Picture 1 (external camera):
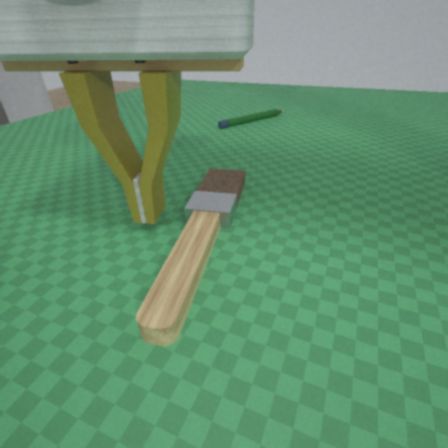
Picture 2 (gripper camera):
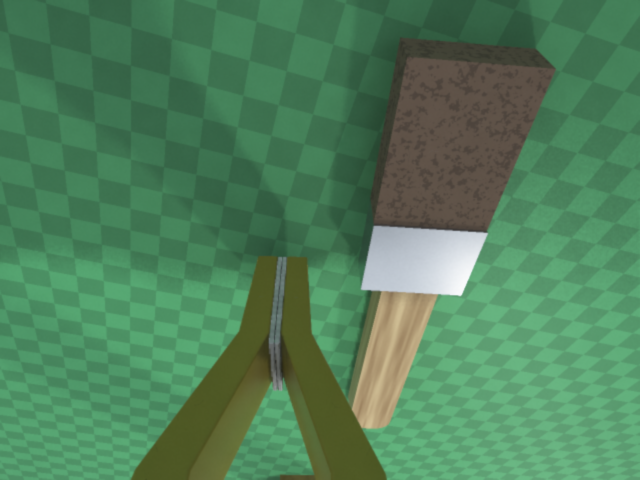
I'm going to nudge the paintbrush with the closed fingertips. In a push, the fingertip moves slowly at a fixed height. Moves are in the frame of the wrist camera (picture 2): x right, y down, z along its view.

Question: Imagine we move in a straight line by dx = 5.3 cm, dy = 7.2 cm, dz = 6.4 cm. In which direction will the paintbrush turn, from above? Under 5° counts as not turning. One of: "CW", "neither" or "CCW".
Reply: CCW
